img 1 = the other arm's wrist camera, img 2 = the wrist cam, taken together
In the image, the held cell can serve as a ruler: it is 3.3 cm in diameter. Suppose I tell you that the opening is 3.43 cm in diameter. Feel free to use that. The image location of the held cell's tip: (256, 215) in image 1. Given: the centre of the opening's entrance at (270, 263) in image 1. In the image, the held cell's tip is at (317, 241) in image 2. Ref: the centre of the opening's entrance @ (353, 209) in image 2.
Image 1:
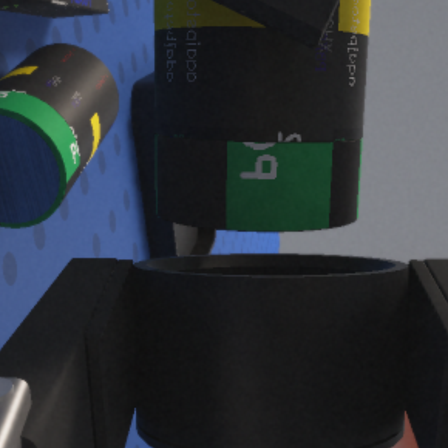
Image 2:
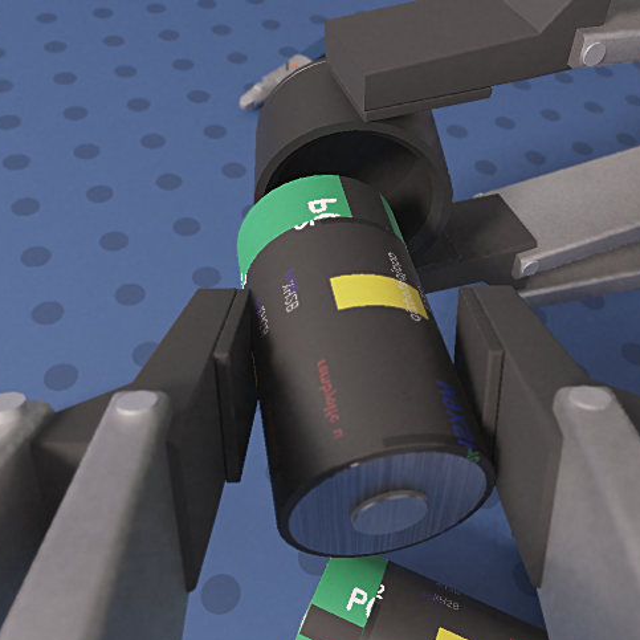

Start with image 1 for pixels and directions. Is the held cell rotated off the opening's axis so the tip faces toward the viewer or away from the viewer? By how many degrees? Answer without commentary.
Away, 8°

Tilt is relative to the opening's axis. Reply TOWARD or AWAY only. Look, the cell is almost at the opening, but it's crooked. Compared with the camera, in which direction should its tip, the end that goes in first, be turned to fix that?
TOWARD

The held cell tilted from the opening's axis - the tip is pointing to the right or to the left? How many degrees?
Left, 1°

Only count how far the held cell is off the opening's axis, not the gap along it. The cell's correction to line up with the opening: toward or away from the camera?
Toward

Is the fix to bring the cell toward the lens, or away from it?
Toward the lens, 8 mm.

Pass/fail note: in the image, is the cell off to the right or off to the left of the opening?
Off to the left
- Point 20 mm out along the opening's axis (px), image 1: (271, 132)
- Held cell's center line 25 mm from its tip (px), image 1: (260, 56)
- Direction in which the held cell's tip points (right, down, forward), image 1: [-0.02, 0.97, 0.26]
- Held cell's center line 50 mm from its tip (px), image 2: (372, 445)
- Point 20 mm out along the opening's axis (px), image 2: (361, 276)
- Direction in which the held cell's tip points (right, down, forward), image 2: [-0.20, -0.73, 0.65]
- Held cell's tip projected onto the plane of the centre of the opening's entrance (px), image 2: (316, 219)
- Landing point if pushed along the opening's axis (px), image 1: (256, 259)

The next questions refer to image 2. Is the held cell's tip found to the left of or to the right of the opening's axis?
Left

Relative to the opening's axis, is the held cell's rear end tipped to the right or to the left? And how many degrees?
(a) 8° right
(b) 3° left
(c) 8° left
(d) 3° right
a

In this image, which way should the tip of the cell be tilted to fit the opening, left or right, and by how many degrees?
Right, 8 degrees
